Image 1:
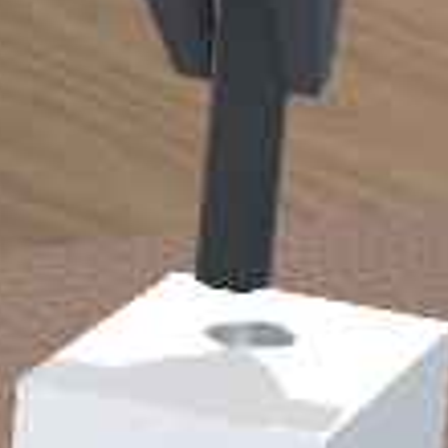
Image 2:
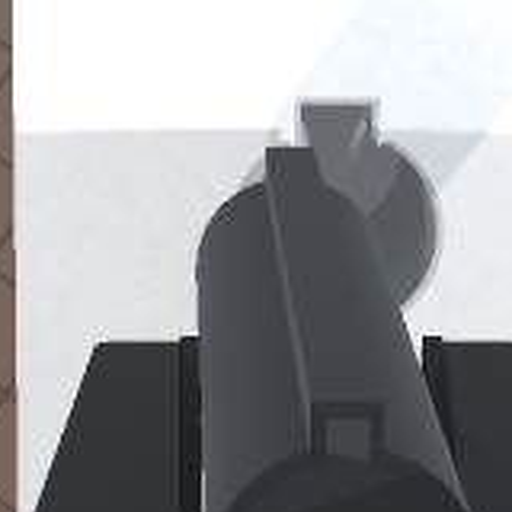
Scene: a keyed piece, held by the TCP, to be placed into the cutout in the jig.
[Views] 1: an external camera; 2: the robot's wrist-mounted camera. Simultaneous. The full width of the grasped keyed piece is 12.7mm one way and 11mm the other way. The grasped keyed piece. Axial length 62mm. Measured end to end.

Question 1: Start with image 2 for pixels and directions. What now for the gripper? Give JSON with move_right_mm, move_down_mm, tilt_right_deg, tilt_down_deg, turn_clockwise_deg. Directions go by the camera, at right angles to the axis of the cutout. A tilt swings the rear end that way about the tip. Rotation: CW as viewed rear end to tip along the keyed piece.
{"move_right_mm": 3.2, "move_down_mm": -0.5, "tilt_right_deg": 0, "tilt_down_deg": 1, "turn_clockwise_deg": 0}
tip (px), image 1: x=232, y=282
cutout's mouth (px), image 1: x=250, y=334
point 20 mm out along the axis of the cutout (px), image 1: x=262, y=197
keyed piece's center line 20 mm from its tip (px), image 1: x=244, y=144
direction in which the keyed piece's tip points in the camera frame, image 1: [-0.09, 0.97, 0.21]
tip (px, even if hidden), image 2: x=288, y=266
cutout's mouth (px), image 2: x=336, y=233
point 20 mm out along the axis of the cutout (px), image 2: x=355, y=306
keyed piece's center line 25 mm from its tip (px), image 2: x=306, y=365
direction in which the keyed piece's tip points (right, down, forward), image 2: [0.00, -0.20, 0.98]
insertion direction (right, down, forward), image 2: [0.00, -0.21, 0.98]
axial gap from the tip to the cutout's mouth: 7.1 mm
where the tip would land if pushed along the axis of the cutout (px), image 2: x=283, y=241
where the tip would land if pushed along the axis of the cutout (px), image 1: x=228, y=331
